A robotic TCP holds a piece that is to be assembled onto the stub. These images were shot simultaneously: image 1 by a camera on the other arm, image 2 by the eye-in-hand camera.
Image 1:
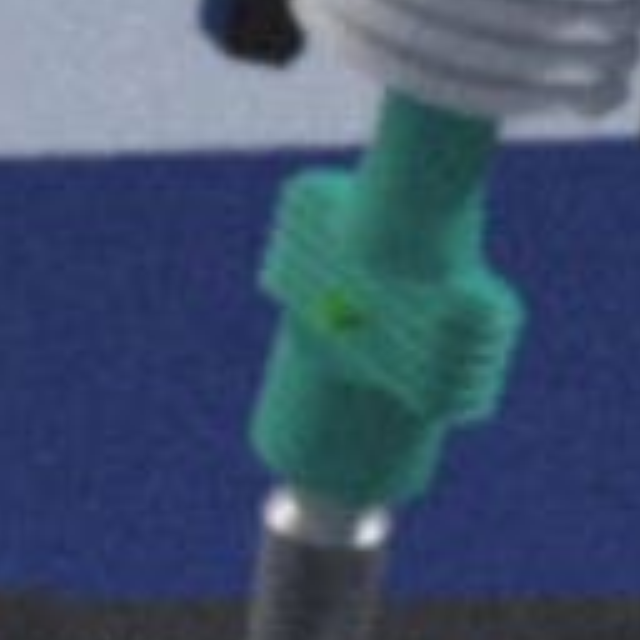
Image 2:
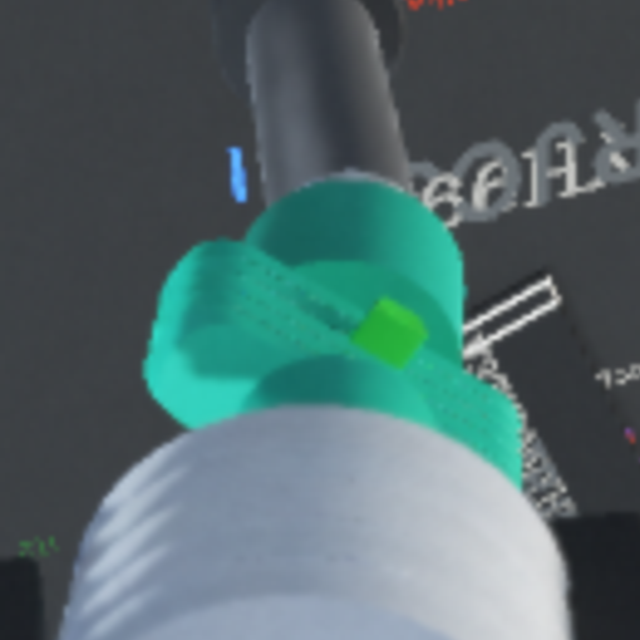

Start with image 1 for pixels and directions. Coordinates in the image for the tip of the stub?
[330, 497]
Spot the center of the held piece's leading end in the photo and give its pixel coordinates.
[340, 455]
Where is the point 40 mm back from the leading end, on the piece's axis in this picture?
[442, 109]
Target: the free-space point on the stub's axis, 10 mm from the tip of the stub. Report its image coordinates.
[342, 414]
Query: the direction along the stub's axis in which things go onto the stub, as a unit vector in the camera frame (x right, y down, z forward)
[-0.14, 0.85, 0.50]
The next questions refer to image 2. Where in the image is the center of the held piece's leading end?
[349, 280]
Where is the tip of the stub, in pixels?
[349, 251]
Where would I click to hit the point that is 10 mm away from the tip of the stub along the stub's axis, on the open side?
[359, 308]
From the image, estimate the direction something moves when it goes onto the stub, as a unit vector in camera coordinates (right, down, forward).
[-0.06, -0.51, 0.86]
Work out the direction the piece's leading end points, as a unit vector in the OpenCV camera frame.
[0.07, -0.53, 0.85]
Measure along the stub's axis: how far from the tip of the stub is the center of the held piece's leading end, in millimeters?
5.1 mm
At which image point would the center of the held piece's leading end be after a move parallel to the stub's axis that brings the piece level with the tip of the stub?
[344, 252]
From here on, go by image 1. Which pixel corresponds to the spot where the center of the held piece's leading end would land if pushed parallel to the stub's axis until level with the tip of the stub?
[333, 498]
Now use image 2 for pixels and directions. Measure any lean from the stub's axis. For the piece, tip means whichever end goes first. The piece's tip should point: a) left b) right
a
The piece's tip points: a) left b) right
b
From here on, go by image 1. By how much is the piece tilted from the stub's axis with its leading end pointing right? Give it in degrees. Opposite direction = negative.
-7
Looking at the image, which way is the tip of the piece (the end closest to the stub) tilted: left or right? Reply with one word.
left
